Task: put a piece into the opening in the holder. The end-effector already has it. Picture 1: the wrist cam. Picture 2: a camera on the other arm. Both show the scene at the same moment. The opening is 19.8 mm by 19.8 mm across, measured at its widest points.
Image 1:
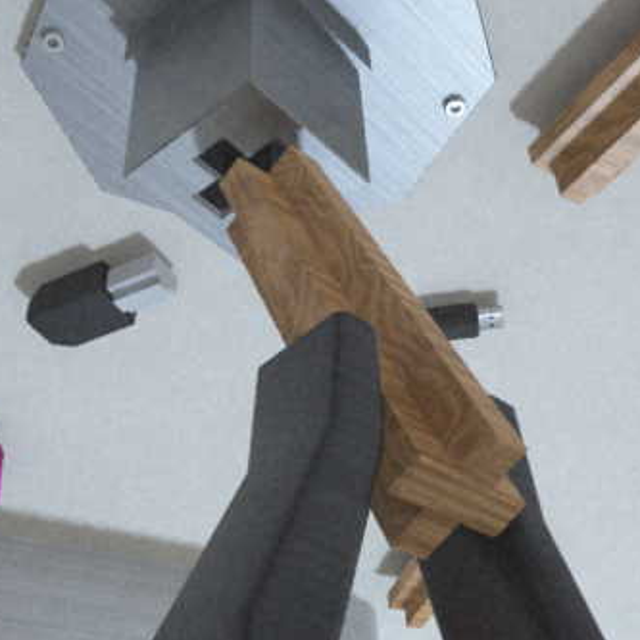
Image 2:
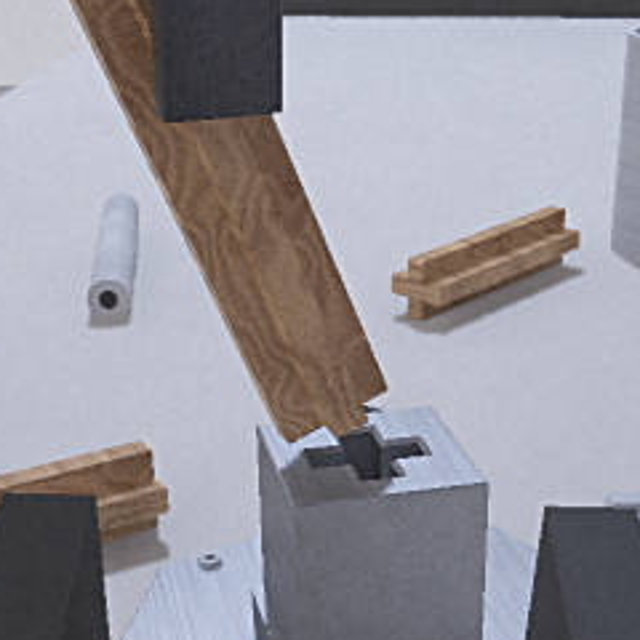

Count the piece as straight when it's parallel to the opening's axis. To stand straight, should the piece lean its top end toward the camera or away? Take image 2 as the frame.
away

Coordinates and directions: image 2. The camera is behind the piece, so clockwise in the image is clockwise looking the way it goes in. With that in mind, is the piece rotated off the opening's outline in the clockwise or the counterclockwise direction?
It's rotated off in the counterclockwise direction.

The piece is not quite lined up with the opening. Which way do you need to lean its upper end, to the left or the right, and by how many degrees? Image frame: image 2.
To the right, 21°

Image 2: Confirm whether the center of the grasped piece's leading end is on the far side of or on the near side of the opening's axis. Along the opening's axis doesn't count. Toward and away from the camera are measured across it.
Near side

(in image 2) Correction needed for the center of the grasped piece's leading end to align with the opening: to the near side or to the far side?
Far side

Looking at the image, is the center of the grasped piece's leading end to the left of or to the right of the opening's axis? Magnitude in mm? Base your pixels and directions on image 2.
Left, 5.7 mm

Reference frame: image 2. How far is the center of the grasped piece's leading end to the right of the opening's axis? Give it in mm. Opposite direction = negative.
-5.7
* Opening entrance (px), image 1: (247,180)
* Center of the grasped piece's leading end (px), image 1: (269,193)
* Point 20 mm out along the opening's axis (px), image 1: (246,257)
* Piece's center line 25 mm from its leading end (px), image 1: (313,265)
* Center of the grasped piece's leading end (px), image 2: (333,413)
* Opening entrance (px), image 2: (367,451)
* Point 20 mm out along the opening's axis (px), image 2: (367,343)
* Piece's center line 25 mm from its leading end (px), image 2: (275,285)
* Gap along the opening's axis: 8.2 mm
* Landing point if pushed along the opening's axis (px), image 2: (334,456)
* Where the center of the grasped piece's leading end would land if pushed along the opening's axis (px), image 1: (269,163)
